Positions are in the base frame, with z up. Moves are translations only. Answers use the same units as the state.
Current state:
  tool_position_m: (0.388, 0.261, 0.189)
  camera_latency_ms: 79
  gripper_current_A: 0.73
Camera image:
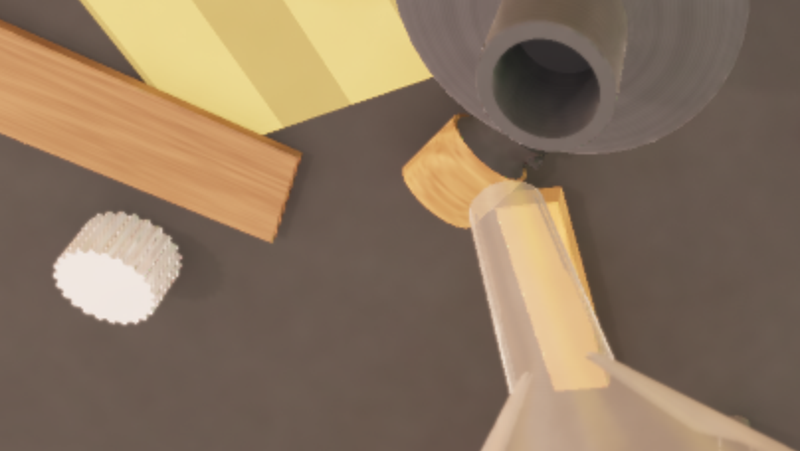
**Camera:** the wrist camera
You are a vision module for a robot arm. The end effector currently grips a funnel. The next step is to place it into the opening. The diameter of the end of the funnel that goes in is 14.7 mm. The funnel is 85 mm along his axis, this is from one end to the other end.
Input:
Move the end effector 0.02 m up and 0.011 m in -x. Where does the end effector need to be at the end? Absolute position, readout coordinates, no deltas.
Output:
(0.377, 0.261, 0.209)

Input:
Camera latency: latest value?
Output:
79 ms

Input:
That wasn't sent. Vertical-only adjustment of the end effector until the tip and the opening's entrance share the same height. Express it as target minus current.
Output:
(0.000, 0.000, -0.031)
